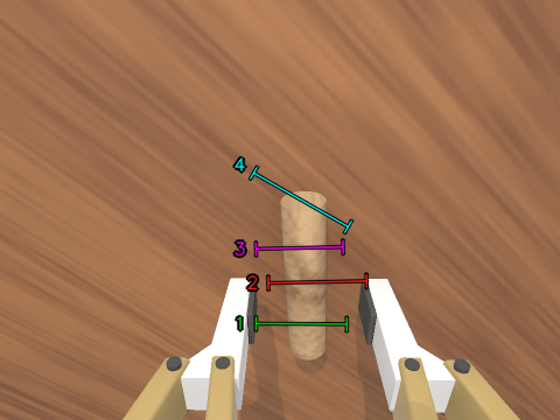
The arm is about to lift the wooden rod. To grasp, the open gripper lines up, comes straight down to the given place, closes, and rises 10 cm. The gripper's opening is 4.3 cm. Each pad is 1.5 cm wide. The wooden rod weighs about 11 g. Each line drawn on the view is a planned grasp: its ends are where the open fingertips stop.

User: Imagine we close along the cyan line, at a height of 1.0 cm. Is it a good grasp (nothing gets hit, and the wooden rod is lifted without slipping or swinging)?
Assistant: No
